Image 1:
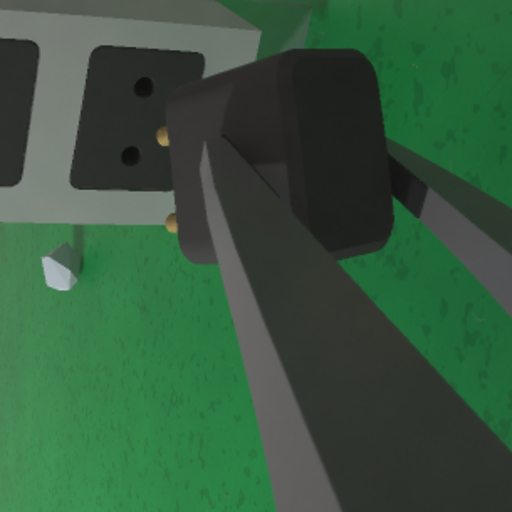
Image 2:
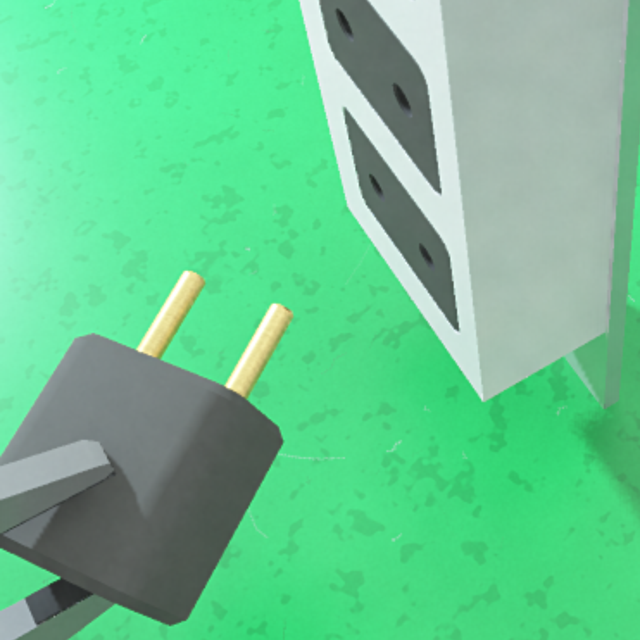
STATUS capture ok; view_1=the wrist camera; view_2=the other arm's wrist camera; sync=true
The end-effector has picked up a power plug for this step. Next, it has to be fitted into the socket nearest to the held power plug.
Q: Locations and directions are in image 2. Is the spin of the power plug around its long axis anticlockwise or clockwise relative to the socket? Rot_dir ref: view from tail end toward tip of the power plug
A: Anticlockwise
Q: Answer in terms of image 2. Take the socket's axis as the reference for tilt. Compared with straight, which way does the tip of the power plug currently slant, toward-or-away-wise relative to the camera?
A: Away from the camera
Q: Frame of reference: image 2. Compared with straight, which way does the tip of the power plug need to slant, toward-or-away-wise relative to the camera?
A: Toward the camera
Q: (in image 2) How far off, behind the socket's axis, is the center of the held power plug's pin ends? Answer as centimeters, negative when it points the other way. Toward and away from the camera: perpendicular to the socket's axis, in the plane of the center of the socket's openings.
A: -0.28
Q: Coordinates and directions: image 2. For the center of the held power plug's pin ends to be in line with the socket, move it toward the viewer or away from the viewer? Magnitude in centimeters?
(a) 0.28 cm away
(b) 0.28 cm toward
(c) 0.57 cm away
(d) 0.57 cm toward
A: a
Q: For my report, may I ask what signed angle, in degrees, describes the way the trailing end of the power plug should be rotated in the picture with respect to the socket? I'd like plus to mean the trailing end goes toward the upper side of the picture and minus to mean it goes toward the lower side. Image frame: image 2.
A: +33°
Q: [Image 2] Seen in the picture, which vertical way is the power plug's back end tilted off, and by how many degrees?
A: Down, 33°
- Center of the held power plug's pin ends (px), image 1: (168, 179)
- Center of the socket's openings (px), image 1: (138, 122)
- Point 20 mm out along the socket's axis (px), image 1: (164, 156)
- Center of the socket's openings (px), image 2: (401, 222)
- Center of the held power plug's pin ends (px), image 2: (239, 291)
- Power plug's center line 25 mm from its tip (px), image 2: (165, 418)
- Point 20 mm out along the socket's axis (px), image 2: (304, 271)
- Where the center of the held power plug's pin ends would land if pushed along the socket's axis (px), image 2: (399, 211)
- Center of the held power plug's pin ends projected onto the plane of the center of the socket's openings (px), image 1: (125, 121)
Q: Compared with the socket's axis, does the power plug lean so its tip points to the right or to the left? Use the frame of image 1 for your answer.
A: Left
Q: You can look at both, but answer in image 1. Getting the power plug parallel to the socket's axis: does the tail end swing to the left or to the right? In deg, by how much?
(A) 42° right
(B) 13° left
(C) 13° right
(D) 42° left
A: B
